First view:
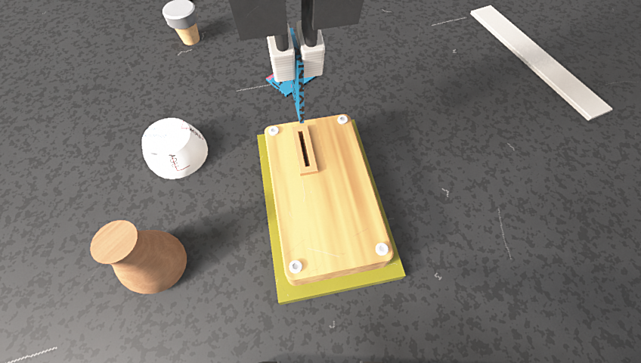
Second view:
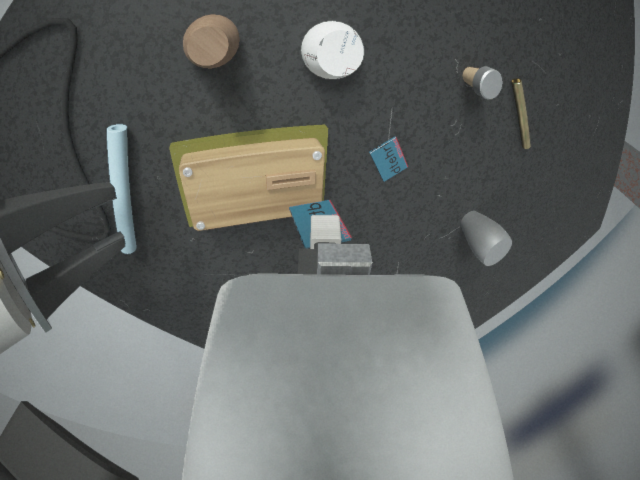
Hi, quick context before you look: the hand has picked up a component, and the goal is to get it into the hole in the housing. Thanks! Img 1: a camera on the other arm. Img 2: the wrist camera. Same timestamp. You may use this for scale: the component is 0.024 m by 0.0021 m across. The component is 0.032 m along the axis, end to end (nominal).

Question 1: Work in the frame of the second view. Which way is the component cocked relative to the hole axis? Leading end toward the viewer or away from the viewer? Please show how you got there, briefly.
Leading end at [309, 204]
10 mm back along its center line: [315, 215]
If it were straight, that would be at [314, 214]
The difference has a component of 1.0 px away from the viewer
At about 1.41 px/mm, that's 1.0 / 1.41 = 0.7 mm
Its tail end leans asin(0.7 / 10) = 4° that way, so its leading end points toward the viewer
Final answer: Toward
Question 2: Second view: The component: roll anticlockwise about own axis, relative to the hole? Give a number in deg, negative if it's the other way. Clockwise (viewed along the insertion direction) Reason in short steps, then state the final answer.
Across its leading end, its midline runs from [289, 208] to [329, 201]
Matched to the hole, that would run from [289, 207] to [329, 201]
So it's rolled about 1° anticlockwise
Final answer: 1
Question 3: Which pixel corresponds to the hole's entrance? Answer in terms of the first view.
[304, 147]
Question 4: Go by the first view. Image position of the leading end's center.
[297, 105]
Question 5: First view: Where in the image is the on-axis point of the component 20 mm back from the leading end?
[296, 70]
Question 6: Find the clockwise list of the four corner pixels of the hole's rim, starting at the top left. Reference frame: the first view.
[298, 131], [302, 130], [310, 165], [305, 166]
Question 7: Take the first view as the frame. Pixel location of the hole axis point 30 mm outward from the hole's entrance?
[300, 110]
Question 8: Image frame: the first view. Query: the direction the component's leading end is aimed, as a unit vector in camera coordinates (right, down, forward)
[-0.04, 0.53, 0.85]
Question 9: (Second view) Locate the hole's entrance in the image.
[291, 180]
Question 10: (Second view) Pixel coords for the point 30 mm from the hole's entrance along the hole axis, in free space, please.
[302, 207]
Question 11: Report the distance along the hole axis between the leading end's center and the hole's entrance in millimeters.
29.1 mm
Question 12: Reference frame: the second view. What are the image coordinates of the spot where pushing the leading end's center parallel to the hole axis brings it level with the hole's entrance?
[298, 178]
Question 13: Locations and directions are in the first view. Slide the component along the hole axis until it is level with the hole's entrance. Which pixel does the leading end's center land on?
[301, 141]
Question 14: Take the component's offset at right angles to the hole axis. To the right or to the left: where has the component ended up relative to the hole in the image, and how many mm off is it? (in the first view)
To the left, 1.3 mm
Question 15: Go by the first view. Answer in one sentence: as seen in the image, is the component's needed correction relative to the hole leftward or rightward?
Its needed correction is rightward.
